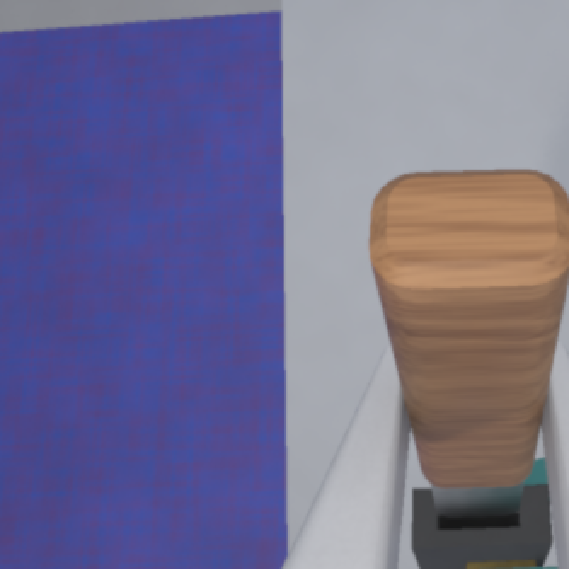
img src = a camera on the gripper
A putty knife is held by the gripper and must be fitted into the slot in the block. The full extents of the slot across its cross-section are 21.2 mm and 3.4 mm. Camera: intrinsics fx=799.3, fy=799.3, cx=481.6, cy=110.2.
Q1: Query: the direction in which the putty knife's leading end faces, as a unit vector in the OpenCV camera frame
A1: [0.00, 0.61, 0.79]

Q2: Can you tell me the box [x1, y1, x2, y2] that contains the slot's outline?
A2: [437, 512, 520, 530]

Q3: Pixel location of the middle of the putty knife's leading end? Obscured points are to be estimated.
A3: (478, 514)

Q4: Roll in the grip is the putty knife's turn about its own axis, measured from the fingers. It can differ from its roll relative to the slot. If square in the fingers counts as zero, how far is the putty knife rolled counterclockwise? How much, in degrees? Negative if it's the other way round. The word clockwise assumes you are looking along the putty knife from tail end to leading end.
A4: 0.8

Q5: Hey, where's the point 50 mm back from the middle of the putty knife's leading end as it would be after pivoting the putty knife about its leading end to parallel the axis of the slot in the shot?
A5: (477, 462)

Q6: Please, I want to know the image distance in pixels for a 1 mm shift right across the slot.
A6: 3.9

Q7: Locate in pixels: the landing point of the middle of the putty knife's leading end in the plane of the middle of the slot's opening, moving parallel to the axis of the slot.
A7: (478, 519)

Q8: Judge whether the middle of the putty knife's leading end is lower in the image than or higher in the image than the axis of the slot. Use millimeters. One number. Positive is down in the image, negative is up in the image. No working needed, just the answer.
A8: -0.5
